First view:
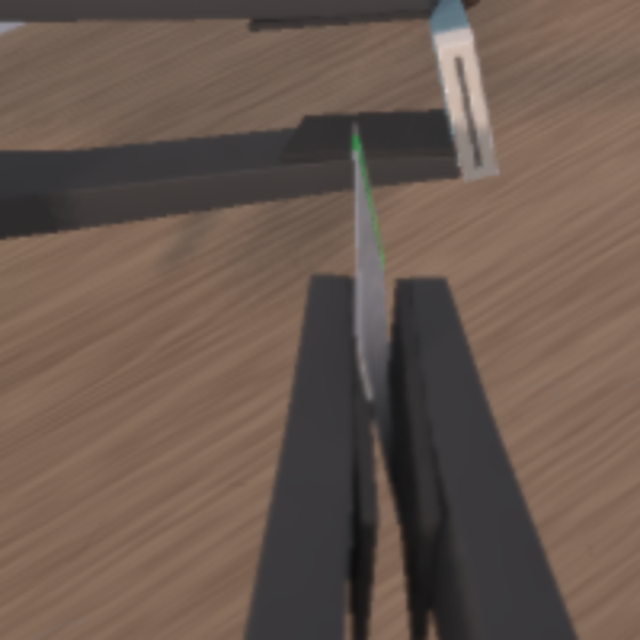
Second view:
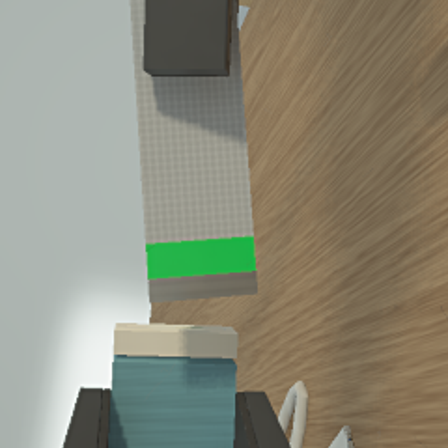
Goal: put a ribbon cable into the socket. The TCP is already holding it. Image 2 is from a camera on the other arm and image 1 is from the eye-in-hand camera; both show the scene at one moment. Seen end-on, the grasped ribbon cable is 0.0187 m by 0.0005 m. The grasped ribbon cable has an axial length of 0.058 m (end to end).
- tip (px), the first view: [367, 181]
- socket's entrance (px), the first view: [469, 113]
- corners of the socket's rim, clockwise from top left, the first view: [454, 58], [462, 56], [483, 166], [476, 168]
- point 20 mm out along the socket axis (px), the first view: [489, 181]
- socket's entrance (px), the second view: [175, 327]
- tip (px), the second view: [203, 298]
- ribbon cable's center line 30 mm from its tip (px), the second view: [191, 124]
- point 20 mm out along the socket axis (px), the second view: [180, 225]
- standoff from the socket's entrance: 8 mm
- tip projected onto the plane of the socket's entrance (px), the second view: [201, 348]
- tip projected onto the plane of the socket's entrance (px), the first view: [365, 153]

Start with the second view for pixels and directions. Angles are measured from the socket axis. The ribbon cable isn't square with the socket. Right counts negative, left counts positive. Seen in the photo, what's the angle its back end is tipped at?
7°

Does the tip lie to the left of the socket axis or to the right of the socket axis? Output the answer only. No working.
right

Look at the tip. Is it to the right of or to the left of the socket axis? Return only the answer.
right

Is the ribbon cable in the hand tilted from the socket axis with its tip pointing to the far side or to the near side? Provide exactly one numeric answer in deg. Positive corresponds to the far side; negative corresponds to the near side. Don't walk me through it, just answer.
+1

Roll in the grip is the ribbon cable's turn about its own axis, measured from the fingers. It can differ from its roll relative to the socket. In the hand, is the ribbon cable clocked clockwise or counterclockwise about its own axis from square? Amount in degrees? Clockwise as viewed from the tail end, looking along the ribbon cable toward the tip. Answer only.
counterclockwise, 15 degrees

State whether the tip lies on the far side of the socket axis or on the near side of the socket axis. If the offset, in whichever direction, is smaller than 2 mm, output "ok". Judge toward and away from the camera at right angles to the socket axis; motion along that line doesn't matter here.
near side

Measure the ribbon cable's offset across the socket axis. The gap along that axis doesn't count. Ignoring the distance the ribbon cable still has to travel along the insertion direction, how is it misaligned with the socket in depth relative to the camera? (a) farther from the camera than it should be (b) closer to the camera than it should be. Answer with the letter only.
b
